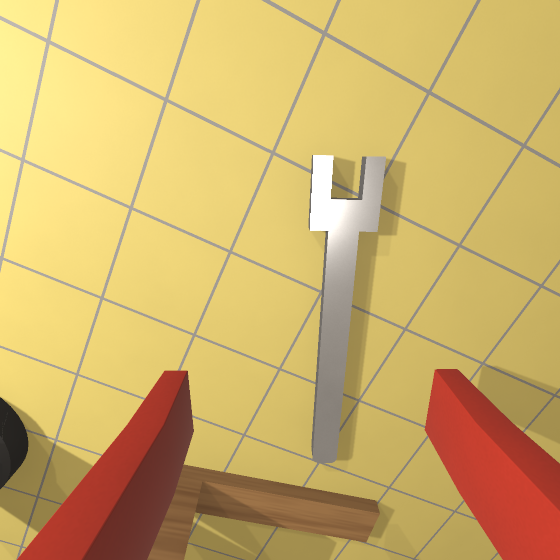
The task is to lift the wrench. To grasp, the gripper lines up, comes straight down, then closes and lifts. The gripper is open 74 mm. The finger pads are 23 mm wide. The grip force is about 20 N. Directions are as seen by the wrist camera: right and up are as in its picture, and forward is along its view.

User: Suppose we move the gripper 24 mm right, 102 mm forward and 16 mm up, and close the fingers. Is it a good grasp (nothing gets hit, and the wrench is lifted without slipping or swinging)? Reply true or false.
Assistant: true
